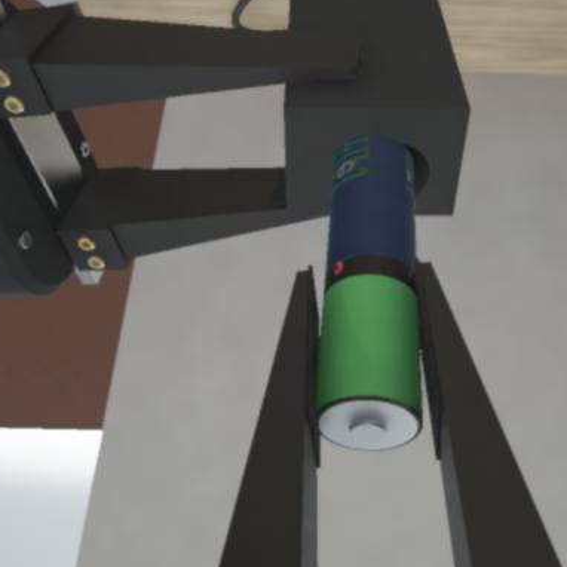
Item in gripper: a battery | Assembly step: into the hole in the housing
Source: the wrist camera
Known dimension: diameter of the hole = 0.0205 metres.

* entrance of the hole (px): (389, 174)
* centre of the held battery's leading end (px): (373, 163)
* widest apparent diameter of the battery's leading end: 79 px
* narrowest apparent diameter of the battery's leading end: 58 px
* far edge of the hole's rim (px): (392, 203)
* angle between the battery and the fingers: 6.6°
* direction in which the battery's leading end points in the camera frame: [0.04, -0.68, 0.73]
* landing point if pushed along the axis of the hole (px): (370, 133)
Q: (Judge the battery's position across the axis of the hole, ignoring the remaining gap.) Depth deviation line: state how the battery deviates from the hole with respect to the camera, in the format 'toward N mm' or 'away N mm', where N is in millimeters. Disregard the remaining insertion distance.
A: toward 13.6 mm
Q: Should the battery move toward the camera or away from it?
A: away
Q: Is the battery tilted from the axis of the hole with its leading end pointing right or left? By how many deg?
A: right, 4.8°
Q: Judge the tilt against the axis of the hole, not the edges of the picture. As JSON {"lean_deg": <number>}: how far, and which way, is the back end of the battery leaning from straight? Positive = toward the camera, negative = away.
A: {"lean_deg": -3.2}
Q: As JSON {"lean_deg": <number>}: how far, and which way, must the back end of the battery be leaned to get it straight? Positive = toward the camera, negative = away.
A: {"lean_deg": 3.2}
